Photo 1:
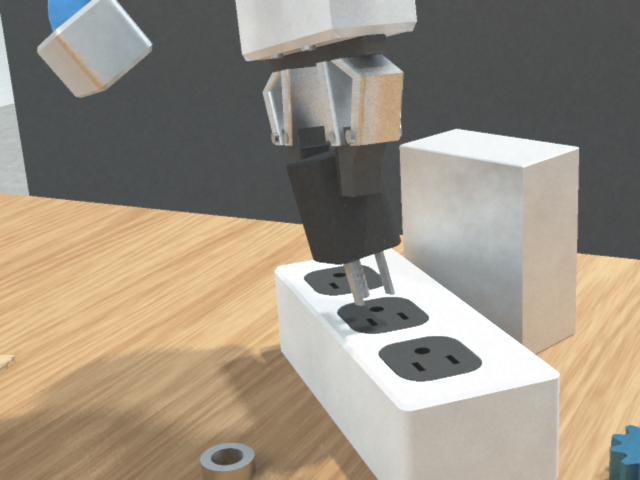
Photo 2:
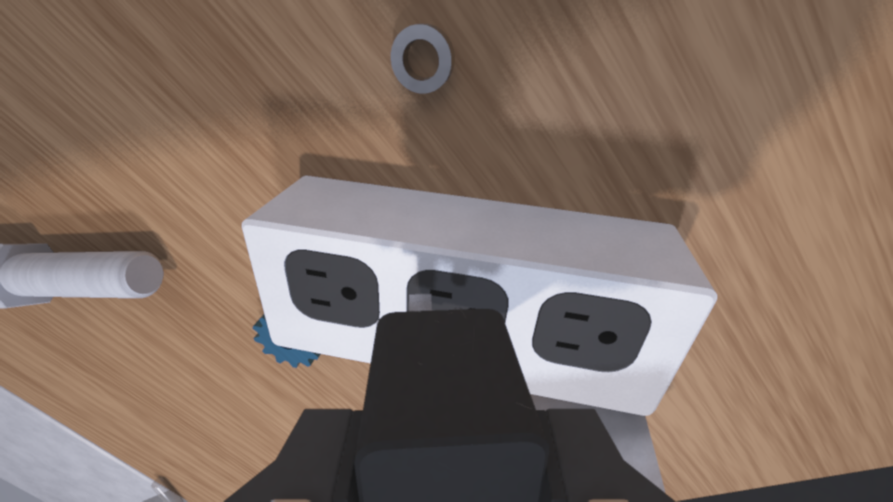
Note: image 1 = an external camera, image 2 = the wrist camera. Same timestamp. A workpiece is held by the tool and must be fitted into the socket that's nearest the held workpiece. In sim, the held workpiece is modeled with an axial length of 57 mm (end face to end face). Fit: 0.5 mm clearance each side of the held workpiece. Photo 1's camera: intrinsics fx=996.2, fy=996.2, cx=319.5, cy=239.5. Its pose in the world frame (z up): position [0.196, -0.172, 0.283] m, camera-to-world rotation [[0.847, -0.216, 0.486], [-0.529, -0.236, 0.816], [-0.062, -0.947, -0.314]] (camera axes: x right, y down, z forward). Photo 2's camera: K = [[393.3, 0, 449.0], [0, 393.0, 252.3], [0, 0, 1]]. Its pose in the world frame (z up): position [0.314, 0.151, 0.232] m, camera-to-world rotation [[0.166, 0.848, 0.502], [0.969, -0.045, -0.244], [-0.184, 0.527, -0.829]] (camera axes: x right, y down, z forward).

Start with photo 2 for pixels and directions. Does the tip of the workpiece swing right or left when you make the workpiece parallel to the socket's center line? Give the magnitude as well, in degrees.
12.7° right
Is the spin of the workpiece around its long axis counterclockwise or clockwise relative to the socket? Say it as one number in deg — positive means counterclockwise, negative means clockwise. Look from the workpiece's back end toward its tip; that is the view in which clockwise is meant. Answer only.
3.3
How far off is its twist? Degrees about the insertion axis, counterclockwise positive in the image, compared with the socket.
+3.3
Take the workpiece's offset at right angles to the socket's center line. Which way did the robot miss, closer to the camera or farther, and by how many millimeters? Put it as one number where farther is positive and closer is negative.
-5 mm
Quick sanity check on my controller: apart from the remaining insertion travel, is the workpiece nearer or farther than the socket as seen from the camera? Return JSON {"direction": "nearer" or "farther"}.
{"direction": "nearer"}
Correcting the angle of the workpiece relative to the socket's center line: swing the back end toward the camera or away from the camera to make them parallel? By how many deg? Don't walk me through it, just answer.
11.1° away
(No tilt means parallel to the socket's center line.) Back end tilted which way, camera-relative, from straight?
Toward the camera.
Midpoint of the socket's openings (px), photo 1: (382, 314)
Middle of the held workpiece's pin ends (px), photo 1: (370, 298)
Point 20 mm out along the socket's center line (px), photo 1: (380, 265)
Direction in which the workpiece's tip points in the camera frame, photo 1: [0.28, 0.95, 0.12]
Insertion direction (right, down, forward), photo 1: [0.06, 0.95, 0.31]
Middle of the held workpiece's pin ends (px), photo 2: (437, 313)
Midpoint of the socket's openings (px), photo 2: (455, 311)
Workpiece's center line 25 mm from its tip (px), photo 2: (442, 370)
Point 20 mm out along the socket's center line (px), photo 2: (443, 357)
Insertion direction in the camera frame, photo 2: [0.18, -0.53, 0.83]
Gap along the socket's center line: 9 mm
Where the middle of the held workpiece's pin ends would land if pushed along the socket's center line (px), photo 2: (443, 294)
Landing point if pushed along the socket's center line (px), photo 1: (371, 321)
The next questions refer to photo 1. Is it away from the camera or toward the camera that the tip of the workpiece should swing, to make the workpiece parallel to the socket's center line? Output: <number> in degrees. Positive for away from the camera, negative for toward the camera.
10.5
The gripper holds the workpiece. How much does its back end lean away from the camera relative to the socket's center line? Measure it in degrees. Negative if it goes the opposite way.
10.5
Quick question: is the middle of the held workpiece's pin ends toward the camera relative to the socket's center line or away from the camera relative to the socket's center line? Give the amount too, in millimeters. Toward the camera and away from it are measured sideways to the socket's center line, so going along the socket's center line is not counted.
6 mm toward
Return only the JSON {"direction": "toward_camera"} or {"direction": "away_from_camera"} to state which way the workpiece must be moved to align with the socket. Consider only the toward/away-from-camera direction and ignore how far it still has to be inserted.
{"direction": "away_from_camera"}
